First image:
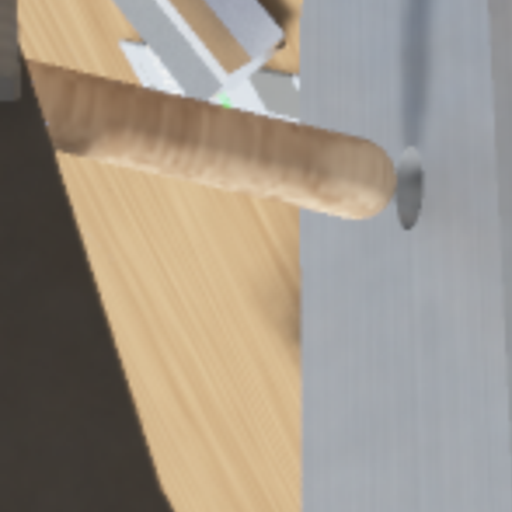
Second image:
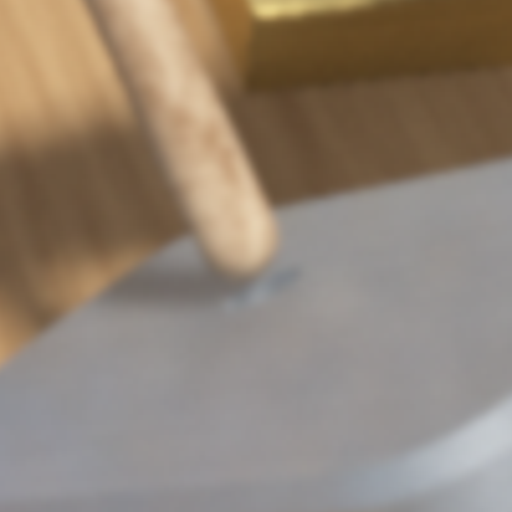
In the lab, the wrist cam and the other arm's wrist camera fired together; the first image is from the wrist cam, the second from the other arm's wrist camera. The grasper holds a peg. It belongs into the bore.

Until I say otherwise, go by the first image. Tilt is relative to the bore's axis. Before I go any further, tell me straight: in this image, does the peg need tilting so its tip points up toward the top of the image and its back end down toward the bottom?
Yes
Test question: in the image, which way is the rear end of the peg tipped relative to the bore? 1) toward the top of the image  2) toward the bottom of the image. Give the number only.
1
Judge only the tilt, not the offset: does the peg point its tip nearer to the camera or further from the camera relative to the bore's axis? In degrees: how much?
6 deg further
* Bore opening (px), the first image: (409, 188)
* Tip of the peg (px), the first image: (391, 186)
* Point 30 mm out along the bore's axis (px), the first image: (56, 153)
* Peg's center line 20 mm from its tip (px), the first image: (166, 133)
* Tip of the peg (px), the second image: (254, 274)
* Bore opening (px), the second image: (262, 289)
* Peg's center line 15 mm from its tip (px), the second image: (179, 113)
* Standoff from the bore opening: 1.5 mm
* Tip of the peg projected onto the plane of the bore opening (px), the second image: (262, 289)
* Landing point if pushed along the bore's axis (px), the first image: (409, 188)
